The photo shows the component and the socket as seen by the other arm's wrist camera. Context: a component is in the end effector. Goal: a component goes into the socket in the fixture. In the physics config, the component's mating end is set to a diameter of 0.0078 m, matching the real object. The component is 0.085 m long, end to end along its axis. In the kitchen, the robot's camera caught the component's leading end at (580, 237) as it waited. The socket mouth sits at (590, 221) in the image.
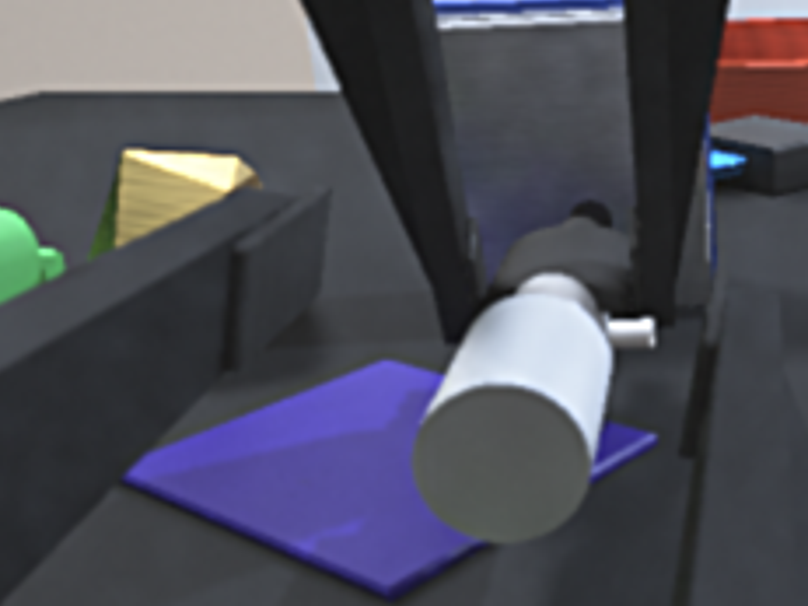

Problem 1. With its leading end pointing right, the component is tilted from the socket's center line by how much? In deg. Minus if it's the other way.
4

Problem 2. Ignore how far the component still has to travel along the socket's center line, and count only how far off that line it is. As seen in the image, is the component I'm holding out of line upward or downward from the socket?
upward

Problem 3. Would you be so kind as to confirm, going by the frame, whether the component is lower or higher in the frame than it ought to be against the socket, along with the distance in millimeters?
Higher, 2.4 mm
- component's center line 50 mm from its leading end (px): (543, 342)
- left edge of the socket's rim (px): (568, 222)
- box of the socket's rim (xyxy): [568, 200, 612, 241]
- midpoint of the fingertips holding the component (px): (563, 326)
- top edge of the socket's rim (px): (589, 200)

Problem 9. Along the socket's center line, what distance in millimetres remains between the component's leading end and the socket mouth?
Unclear when looking along the axis: roughly 2 to 26 mm. A look from the side would help.
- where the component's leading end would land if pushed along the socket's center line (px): (581, 209)
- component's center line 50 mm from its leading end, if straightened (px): (573, 338)
